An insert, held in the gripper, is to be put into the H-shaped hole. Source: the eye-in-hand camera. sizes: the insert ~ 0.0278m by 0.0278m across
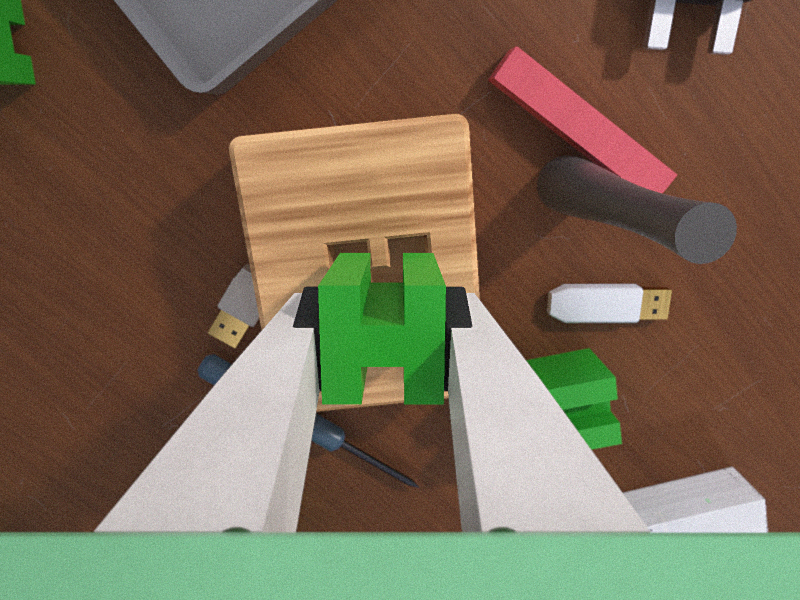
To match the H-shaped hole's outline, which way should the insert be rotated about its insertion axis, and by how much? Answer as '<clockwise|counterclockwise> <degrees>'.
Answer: counterclockwise 6
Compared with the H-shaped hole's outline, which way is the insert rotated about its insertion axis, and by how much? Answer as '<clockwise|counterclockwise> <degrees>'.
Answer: clockwise 6
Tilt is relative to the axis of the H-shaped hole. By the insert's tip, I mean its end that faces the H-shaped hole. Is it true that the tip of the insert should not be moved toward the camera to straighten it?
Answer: No
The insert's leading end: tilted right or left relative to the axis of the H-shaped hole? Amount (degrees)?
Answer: Right, 1°
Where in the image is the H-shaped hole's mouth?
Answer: (382, 289)
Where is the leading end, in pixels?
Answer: (387, 298)
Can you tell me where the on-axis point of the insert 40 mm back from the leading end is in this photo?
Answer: (383, 336)
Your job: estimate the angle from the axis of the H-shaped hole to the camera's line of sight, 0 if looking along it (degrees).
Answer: 16°
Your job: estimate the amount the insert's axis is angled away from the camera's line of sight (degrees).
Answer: 13°
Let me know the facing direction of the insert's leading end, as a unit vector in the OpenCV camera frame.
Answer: [0.00, -0.23, 0.97]
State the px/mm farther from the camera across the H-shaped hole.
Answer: 3.0
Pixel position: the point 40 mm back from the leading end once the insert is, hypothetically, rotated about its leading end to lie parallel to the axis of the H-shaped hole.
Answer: (387, 347)
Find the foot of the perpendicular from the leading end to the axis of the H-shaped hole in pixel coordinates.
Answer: (382, 296)
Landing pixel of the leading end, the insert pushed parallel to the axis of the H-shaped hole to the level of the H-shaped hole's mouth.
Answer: (386, 291)
